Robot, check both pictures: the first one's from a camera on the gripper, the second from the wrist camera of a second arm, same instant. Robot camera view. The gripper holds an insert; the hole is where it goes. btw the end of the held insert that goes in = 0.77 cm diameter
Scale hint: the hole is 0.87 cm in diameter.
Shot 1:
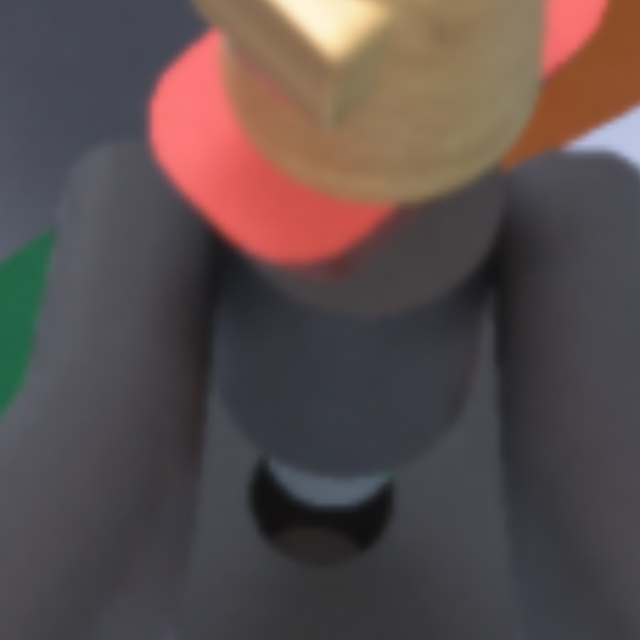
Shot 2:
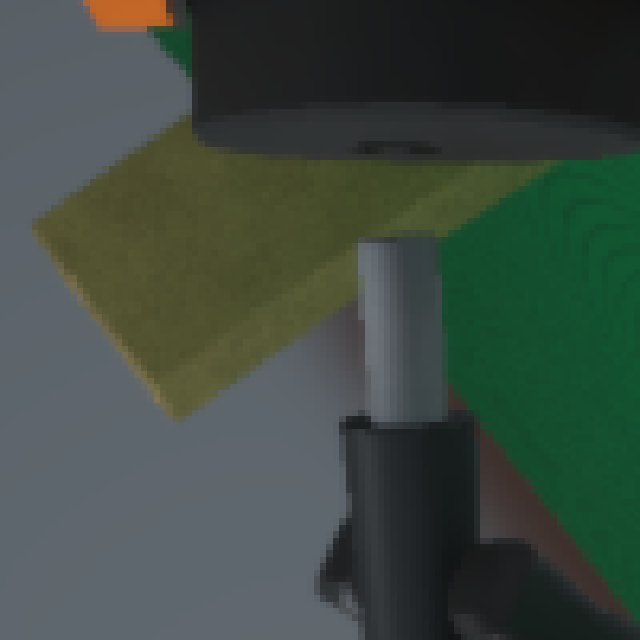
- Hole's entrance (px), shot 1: [321, 495]
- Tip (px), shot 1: [331, 443]
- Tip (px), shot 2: [397, 236]
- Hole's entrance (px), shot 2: [396, 148]
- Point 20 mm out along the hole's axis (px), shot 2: [395, 352]
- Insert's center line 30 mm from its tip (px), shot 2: [415, 535]
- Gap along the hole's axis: 9 mm
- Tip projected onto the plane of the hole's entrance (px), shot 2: [397, 148]
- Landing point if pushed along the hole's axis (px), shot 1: [325, 495]
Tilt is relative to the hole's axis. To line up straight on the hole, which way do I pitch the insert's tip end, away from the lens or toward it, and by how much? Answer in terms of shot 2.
Away from the lens, 5°
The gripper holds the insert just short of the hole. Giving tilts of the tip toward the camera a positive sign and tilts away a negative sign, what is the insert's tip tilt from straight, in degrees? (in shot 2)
+5°
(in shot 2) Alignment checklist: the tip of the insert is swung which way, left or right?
left
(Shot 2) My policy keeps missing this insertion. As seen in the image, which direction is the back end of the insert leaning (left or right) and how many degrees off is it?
Right, 4 degrees
